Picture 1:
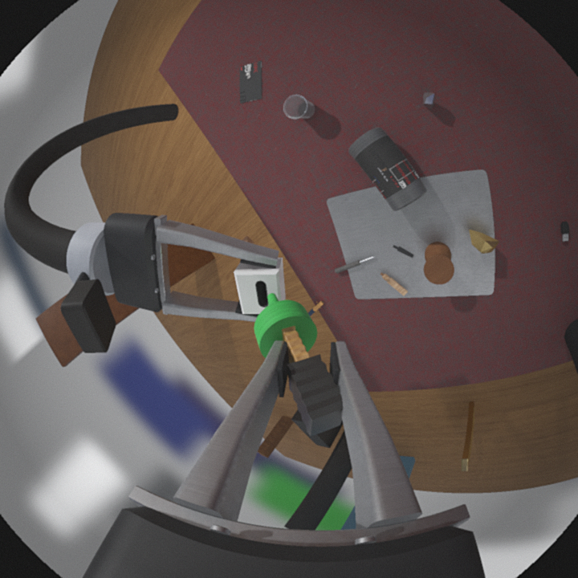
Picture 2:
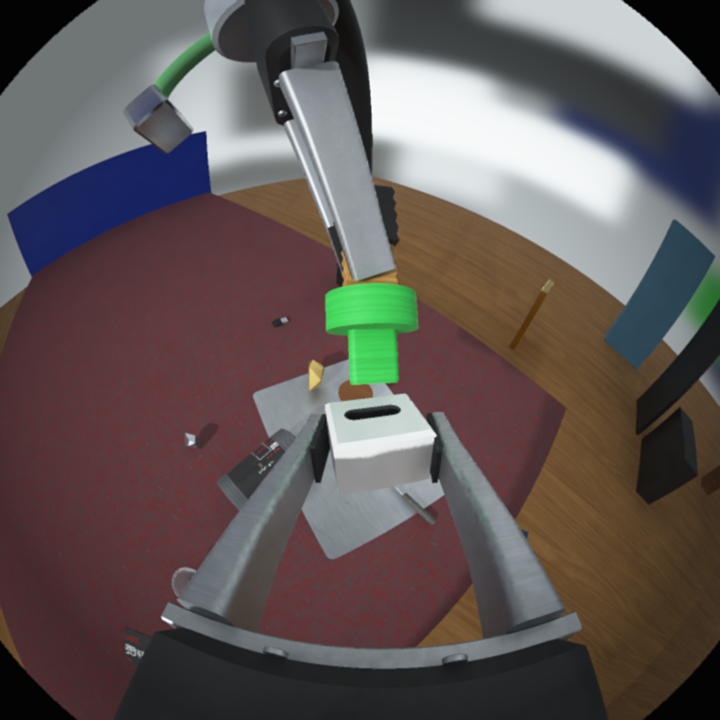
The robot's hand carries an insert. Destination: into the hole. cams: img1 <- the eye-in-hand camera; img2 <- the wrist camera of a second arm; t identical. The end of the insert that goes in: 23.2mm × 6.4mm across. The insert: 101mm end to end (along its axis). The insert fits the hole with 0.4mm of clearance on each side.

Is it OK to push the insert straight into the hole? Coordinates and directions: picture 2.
No. Tilt the insert's tail end 23° toward the camera, pivoting on its tip. Move the insert 0.9 mm left and 10.2 mm toward the camera. Then push it straight in.
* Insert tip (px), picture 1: (272, 304)
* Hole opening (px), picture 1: (262, 294)
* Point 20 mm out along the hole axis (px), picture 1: (257, 309)
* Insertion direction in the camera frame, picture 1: [0.09, -0.55, 0.83]
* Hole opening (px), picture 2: (373, 412)
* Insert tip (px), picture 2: (374, 383)
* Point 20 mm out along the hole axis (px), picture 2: (372, 371)
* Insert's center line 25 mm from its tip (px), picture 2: (372, 329)
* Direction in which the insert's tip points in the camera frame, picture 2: [0.04, 1.00, -0.01]
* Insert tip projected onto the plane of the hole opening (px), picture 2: (374, 400)
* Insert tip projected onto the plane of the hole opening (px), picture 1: (274, 297)
